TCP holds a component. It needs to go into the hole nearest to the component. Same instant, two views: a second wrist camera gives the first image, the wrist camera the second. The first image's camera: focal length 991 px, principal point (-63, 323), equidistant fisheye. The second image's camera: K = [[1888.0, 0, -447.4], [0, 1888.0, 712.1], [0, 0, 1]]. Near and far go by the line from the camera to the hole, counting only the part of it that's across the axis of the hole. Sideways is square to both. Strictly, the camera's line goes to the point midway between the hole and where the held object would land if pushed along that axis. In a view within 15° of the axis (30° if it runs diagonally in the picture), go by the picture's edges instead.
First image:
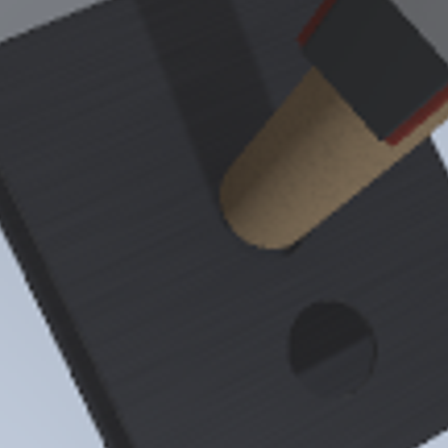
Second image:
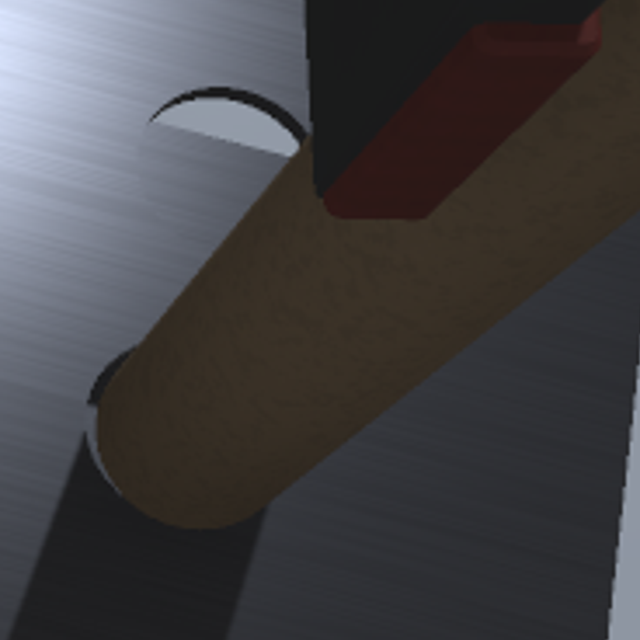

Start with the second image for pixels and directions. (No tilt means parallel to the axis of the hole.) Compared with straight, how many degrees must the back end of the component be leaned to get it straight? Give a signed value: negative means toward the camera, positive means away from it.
+5°

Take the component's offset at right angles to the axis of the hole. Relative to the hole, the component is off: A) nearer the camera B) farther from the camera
A
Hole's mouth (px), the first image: (267, 210)
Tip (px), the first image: (267, 200)
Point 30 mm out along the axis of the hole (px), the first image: (324, 174)
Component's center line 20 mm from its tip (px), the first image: (302, 166)
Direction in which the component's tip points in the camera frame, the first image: [0.00, 0.19, 0.98]
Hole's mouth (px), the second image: (183, 429)
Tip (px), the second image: (194, 433)
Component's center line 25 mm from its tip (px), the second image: (293, 336)
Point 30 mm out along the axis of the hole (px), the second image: (316, 286)
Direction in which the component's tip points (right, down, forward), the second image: [0.00, 0.19, 0.98]
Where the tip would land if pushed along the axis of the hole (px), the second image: (183, 445)
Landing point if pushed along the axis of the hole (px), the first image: (262, 203)
